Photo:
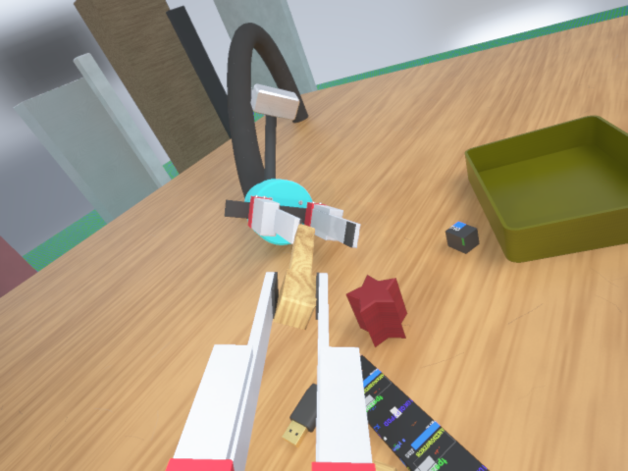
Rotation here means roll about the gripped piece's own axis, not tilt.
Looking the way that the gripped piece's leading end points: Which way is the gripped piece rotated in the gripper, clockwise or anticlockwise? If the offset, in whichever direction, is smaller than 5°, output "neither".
Clockwise

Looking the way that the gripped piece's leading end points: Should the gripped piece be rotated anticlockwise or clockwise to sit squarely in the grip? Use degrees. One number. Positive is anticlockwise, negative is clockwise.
17.2

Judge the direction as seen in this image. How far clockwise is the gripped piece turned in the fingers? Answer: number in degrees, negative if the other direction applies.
17.2

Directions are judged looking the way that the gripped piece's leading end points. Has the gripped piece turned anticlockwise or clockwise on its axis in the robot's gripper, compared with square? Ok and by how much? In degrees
Clockwise, 17.2°

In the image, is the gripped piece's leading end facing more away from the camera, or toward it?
Away
